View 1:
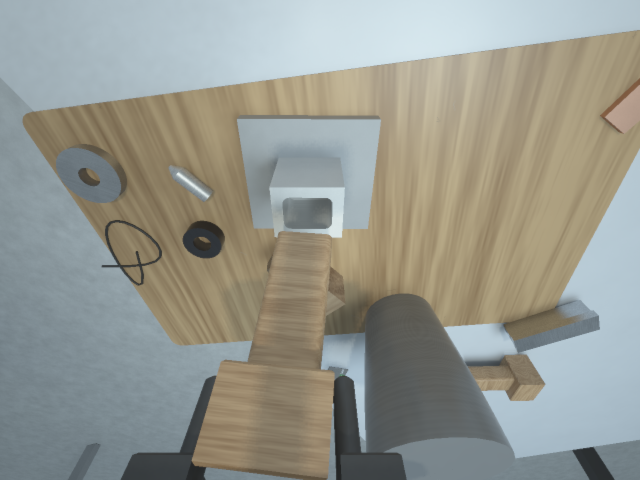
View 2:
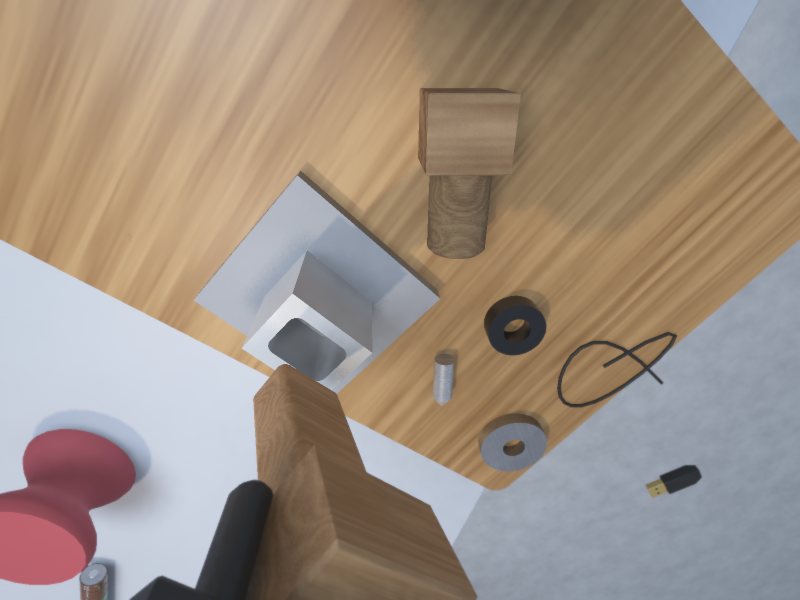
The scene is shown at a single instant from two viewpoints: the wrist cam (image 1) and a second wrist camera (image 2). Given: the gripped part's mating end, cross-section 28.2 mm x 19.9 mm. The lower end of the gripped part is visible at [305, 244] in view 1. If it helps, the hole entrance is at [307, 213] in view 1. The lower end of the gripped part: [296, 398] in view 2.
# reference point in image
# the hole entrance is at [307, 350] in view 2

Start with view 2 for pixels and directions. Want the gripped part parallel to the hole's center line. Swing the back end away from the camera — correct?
yes

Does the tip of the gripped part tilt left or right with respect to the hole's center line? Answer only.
left

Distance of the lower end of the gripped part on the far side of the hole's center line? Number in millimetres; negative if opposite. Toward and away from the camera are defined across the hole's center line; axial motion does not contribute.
0

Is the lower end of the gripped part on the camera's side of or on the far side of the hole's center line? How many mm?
0 mm
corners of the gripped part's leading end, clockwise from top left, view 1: [277, 230], [332, 234], [331, 256], [281, 253]
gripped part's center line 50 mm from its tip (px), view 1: [290, 336]
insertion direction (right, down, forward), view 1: [0.00, -0.59, 0.81]
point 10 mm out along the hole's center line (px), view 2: [304, 363]
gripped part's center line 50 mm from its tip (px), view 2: [316, 487]
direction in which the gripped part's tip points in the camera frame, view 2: [-0.31, -0.34, 0.89]
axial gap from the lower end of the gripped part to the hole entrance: 32 mm
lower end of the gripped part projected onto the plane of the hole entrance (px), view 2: [307, 351]
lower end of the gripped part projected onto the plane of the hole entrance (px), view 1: [307, 213]
